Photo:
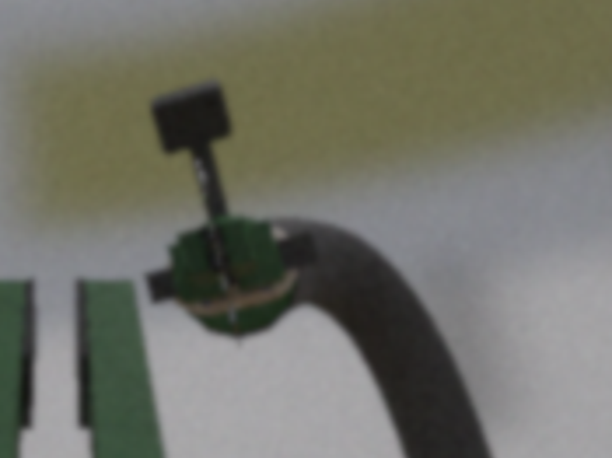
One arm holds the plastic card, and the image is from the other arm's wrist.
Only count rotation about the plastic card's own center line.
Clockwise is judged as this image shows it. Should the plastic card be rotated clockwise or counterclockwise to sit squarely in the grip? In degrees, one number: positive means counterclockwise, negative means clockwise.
3
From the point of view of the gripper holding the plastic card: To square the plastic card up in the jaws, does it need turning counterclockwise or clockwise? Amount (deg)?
3° clockwise
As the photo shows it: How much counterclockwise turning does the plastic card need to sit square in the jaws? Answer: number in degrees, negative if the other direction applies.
3
